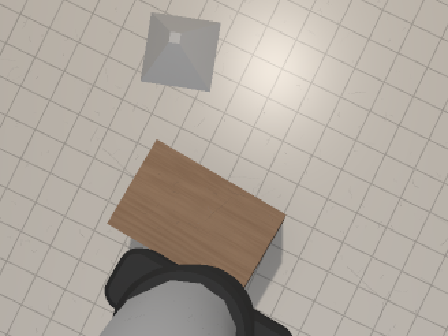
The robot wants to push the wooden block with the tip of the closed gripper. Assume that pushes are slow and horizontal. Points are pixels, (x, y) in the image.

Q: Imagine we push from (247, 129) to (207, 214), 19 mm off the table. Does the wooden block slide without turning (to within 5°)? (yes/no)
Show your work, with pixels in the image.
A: In the image, it goes mostly down.
The center of mass is at (202, 223).
The push's line passes through the center of mass.
Pushing down, through the center of mass, slides it with almost no turn.
Answer: yes
